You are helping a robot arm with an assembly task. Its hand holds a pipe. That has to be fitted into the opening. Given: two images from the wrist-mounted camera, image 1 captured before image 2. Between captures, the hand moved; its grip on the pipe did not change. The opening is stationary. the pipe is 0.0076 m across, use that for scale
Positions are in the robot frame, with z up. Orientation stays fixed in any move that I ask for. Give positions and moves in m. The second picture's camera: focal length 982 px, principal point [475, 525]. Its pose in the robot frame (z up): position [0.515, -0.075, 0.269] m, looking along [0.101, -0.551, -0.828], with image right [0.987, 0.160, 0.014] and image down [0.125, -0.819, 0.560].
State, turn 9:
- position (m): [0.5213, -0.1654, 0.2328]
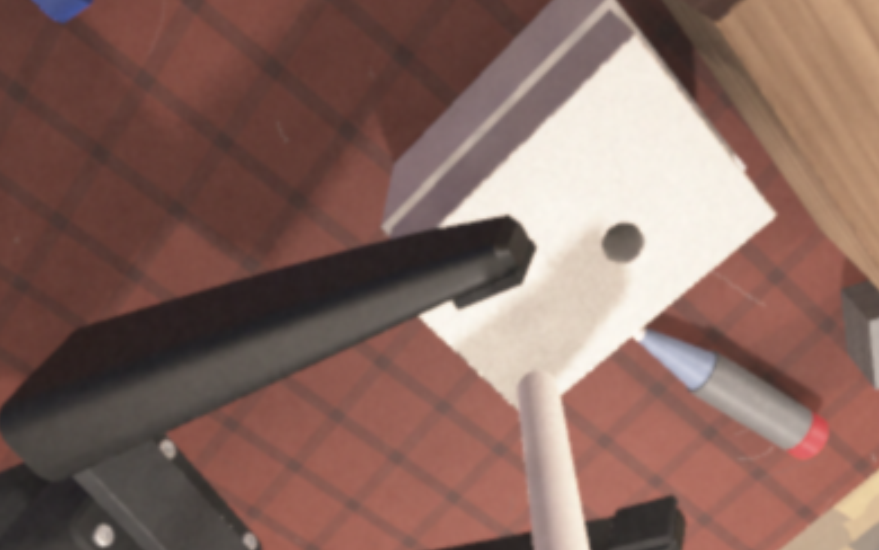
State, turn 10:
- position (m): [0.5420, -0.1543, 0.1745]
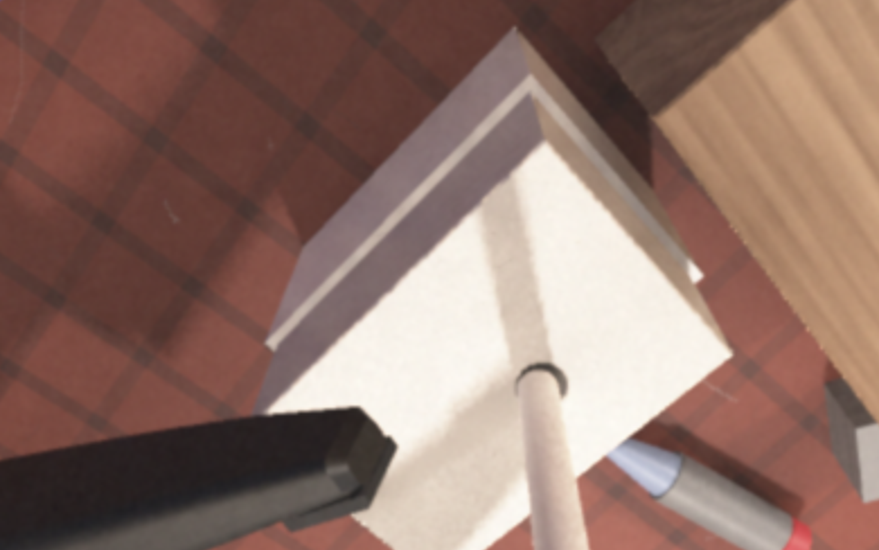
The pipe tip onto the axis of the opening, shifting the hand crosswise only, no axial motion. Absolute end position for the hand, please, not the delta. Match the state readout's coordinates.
[0.5429, -0.1542, 0.1745]
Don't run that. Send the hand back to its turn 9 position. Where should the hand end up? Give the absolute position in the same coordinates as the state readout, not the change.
[0.5213, -0.1654, 0.2328]
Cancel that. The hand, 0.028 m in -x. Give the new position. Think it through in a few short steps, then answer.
Now at [0.5420, -0.1543, 0.1745]
Move by [-0.0280, 0.0000, 0.0000]
x: 0.5420 - 0.0280 = 0.5140
y: -0.1543 + 0.0000 = -0.1543
z: 0.1745 + 0.0000 = 0.1745
=> [0.5140, -0.1543, 0.1745]
